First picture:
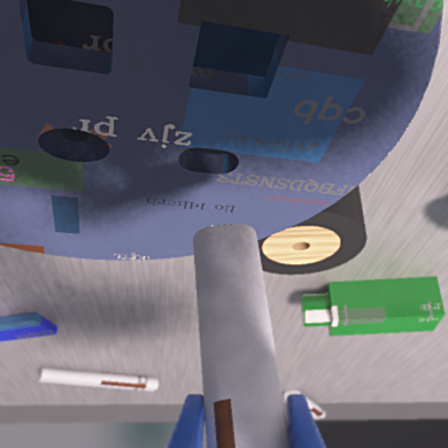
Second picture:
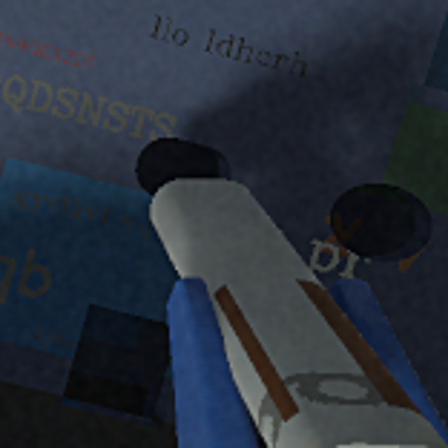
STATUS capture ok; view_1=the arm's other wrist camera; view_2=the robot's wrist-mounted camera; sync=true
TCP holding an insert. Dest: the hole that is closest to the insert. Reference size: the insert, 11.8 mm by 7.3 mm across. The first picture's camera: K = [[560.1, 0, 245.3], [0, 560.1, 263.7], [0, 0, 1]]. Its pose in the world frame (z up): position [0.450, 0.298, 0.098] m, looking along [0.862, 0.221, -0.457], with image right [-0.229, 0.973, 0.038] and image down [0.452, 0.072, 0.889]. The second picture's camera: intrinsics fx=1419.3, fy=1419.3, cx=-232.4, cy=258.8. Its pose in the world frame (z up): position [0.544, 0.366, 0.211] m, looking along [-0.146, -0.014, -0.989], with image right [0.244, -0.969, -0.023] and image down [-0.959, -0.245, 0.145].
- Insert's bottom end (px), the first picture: [224, 236]
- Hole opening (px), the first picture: [208, 161]
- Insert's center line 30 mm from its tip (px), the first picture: [241, 384]
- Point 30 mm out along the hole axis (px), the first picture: [210, 295]
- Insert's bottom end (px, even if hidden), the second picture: [201, 208]
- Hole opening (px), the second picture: [183, 172]
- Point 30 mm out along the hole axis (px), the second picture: [257, 195]
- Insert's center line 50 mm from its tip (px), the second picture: [315, 387]
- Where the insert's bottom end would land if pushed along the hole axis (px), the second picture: [159, 192]
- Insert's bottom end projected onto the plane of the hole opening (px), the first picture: [222, 152]
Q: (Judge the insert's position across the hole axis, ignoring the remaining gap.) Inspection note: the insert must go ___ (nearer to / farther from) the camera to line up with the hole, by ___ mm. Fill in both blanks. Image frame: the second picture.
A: Farther from, 1.9 mm
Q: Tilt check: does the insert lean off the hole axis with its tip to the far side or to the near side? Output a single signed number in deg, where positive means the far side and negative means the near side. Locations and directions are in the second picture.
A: 1
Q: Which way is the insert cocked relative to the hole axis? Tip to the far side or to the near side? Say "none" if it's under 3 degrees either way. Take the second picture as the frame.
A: none
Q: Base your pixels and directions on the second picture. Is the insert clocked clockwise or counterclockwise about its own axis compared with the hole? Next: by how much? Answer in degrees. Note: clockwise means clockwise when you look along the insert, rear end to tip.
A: Counterclockwise, 13 degrees
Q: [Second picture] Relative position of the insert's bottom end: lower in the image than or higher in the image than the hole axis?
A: Lower
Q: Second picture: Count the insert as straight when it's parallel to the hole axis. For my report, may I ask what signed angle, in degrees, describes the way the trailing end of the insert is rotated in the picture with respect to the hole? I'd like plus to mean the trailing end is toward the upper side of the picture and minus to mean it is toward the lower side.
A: -12°
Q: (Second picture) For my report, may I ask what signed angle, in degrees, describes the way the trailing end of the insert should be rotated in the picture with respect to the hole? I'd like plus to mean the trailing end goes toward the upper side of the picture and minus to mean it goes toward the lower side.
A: +12°
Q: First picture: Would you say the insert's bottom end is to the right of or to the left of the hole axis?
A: Right
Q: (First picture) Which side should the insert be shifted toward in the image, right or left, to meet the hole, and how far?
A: Left, 2.8 mm
